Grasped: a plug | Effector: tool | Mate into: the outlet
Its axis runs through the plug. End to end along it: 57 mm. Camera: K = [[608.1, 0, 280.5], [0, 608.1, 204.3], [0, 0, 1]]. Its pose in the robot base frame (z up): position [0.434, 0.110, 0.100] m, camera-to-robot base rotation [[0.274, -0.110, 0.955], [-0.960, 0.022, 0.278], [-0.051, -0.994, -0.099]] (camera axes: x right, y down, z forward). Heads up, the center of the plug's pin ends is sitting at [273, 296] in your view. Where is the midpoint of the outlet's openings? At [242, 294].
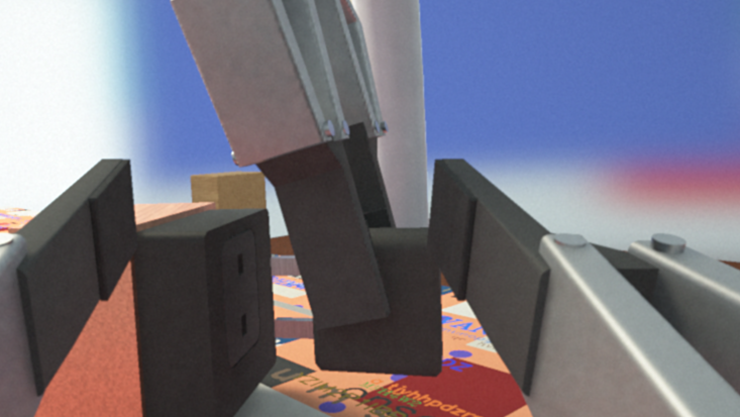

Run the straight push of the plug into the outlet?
Yes. It's lined up and straight, so guide it straight in.
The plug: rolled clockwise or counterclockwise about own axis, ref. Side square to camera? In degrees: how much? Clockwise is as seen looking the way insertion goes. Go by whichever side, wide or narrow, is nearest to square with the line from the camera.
Counterclockwise, 15°
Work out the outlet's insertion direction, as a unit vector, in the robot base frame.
[0.00, 1.00, 0.00]
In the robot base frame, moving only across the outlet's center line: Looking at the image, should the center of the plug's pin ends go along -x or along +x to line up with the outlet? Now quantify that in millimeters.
+x, 0.2 mm
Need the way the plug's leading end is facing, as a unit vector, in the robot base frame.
[0.00, 1.00, 0.00]
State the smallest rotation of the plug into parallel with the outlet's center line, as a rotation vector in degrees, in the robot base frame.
[0, 0, 0]
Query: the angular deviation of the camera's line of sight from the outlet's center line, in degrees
70°
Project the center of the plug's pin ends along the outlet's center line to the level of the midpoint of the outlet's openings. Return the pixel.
[242, 295]
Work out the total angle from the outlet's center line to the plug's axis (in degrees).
0°
